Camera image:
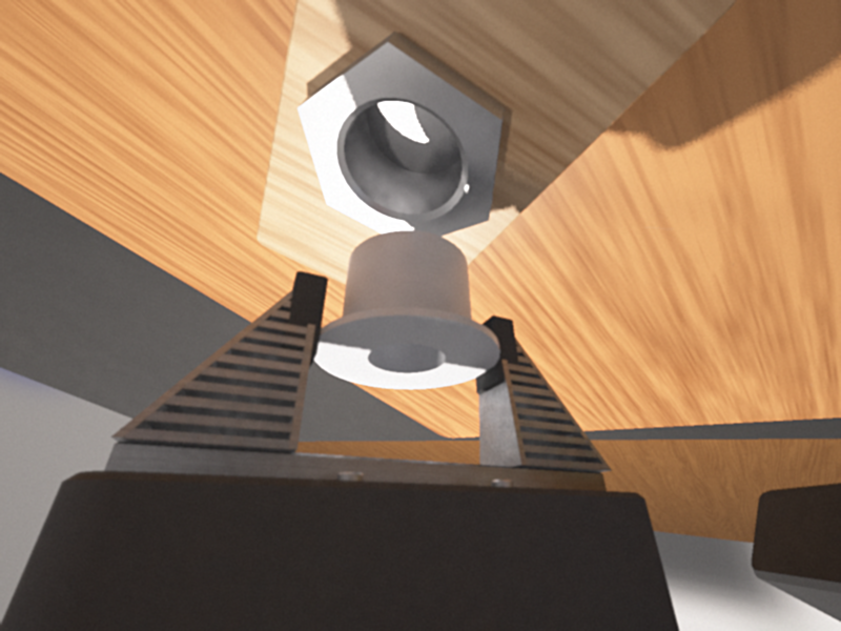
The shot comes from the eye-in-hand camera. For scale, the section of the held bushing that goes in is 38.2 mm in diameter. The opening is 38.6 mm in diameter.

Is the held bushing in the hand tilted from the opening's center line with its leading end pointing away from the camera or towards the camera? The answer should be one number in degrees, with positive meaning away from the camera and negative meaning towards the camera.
-2

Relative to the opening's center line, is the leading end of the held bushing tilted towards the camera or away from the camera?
Towards

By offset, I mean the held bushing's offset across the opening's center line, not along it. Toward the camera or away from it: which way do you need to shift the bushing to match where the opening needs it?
Toward

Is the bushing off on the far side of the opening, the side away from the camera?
Yes

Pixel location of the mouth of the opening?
[400, 168]

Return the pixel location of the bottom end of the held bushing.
[408, 270]

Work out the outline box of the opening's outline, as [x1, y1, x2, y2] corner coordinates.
[342, 105, 461, 217]

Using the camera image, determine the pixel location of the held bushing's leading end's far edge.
[394, 300]

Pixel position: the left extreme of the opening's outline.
[342, 144]

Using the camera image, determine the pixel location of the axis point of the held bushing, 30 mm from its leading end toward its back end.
[406, 357]

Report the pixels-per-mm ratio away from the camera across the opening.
2.7

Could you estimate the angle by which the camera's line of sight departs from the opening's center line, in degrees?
37°

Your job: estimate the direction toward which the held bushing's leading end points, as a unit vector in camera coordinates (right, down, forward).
[0.00, -0.87, 0.49]

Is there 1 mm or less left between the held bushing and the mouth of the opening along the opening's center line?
No

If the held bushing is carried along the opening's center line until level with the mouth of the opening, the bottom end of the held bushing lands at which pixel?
[423, 221]

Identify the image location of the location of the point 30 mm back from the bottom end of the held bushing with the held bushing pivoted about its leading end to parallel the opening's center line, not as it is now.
[383, 350]
